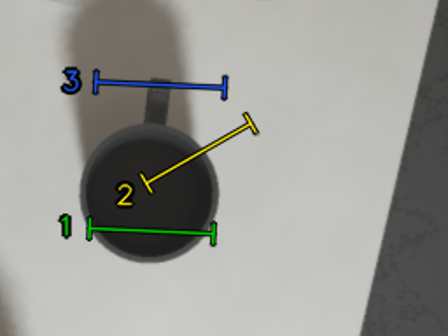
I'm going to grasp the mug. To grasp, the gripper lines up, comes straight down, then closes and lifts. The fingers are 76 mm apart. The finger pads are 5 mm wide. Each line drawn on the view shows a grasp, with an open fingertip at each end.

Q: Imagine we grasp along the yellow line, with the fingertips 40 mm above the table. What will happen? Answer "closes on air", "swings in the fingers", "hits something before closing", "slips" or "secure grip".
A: secure grip
